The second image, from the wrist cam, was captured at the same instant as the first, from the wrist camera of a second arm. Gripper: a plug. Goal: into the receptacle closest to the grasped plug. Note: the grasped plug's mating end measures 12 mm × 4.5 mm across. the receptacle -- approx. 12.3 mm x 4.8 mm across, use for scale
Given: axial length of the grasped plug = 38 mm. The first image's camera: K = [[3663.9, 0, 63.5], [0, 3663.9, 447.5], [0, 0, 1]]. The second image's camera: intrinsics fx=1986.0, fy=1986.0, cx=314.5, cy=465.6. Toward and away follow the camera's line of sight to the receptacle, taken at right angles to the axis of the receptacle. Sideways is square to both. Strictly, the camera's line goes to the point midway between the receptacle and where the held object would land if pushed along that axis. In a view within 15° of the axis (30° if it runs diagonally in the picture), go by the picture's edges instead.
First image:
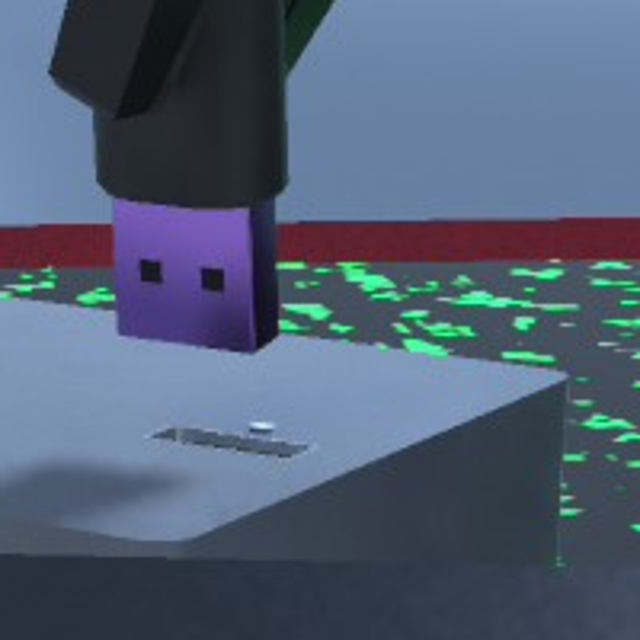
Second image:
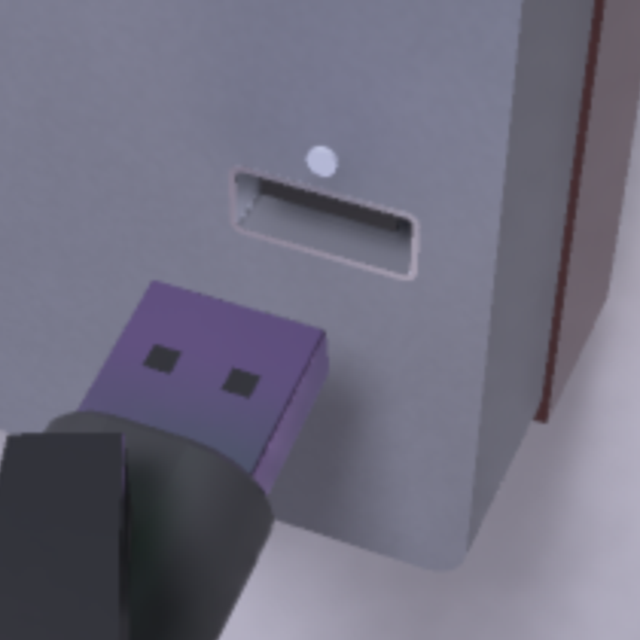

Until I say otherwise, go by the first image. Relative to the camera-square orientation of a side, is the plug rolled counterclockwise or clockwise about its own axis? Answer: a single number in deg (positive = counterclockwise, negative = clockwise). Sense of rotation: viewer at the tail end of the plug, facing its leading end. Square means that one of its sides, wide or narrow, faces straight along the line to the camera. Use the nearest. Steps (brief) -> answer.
Across its leading end, its midline runs from x=130, y=327 to x=267, y=346
Square to the camera, that would run from x=120, y=340 to x=276, y=333
So it's rolled about 29° clockwise
Final answer: -29
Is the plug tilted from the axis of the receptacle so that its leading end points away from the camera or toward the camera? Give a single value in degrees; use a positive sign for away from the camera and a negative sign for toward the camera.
+8
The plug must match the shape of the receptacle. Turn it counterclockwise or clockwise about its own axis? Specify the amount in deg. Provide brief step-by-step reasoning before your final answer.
Across its leading end, its midline runs from x=130, y=327 to x=267, y=346
Matched to the receptacle, that would run from x=130, y=327 to x=267, y=346
So it's rolled about 0°
Final answer: 0 degrees
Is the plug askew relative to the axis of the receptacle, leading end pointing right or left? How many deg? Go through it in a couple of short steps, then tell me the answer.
Leading end at x=198, y=337
20 mm back along its center line: x=188, y=85
If it were straight, that would be at x=207, y=77
The difference has a component of 18.2 px left
At about 13.28 px/mm, that's 18.2 / 13.28 = 1.4 mm
Its tail end leans asin(1.4 / 20) = 4° that way, so its leading end points right
Final answer: Right, 4 degrees
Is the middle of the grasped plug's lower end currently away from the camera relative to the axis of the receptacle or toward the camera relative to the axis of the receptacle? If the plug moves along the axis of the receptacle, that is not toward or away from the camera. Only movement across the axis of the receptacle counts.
Toward
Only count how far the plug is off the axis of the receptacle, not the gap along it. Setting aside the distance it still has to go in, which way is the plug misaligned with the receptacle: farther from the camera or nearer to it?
Nearer
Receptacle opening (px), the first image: x=231, y=442
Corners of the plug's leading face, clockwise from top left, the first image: x=116, y=336, x=144, y=318, x=281, y=337, x=254, y=356
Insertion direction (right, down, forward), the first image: [-0.03, 0.97, 0.22]
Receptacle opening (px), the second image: x=322, y=223
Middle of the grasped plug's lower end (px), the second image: x=241, y=324
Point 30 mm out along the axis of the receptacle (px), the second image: x=113, y=549
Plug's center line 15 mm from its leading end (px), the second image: x=141, y=511
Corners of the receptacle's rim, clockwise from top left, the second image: x=235, y=169, x=413, y=219, x=410, y=276, x=236, y=226
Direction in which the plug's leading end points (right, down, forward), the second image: [0.38, -0.78, 0.50]
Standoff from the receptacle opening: 8.5 mm
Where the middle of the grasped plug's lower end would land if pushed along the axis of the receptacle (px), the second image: x=294, y=242
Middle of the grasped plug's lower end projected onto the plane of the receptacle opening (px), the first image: x=194, y=444
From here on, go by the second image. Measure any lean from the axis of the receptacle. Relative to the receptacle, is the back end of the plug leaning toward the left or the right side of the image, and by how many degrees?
Toward the right side, 4 degrees
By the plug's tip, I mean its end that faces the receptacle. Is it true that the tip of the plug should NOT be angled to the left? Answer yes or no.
yes
